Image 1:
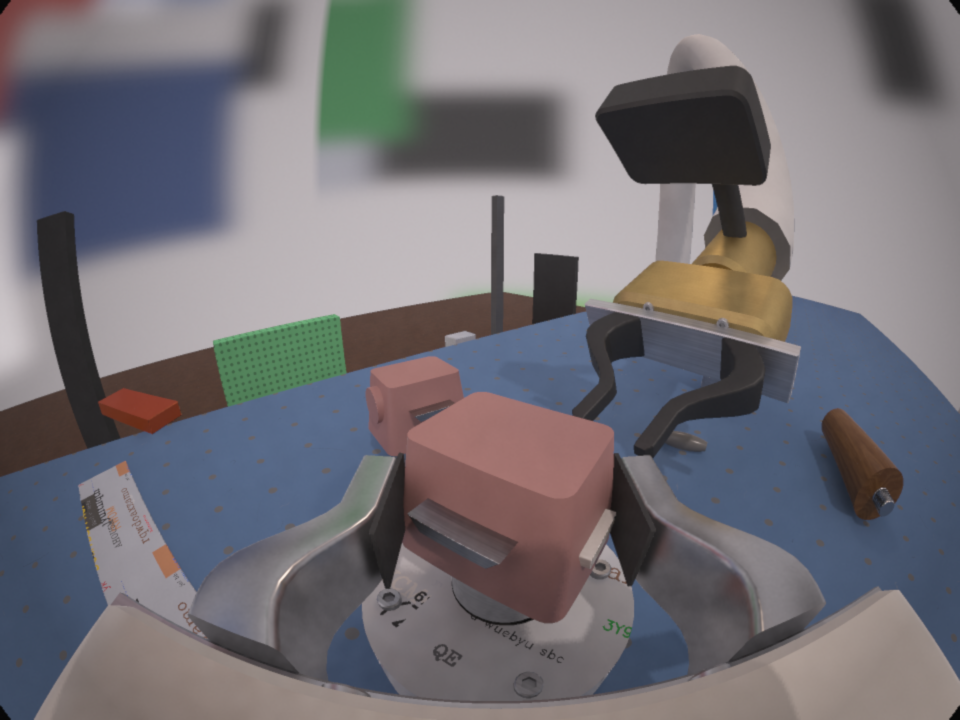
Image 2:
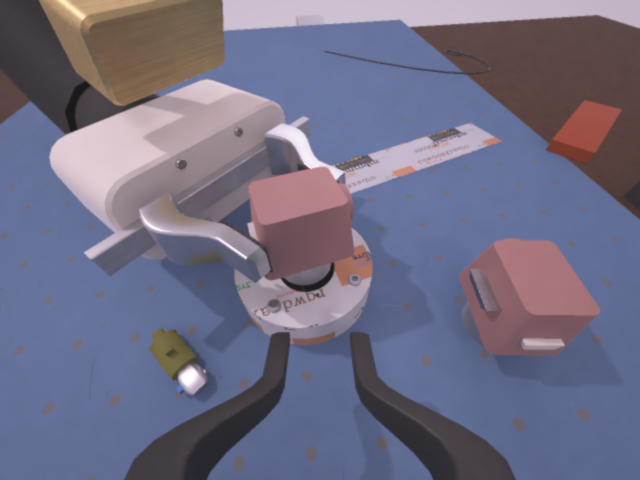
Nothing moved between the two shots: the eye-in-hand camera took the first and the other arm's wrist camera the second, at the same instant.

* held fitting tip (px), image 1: x=504, y=581
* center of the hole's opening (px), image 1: x=505, y=580
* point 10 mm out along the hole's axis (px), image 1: x=507, y=559
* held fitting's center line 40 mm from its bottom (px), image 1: x=511, y=471
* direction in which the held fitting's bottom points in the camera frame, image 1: [0.00, 0.94, 0.34]
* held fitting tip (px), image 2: x=304, y=263
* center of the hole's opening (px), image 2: x=306, y=267
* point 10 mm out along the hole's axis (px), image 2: x=305, y=256
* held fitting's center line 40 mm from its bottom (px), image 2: x=298, y=209
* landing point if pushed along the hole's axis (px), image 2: x=305, y=265
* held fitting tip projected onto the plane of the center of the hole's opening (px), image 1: x=504, y=585
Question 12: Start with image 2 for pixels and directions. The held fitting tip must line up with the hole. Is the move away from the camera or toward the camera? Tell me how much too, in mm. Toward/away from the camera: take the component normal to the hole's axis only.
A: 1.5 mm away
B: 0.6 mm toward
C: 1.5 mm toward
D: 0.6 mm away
C
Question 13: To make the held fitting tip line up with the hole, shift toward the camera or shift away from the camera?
toward
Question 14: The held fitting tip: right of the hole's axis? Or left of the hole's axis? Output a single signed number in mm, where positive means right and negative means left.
-0.8
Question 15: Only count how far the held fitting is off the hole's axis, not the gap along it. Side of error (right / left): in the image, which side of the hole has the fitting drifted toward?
Left
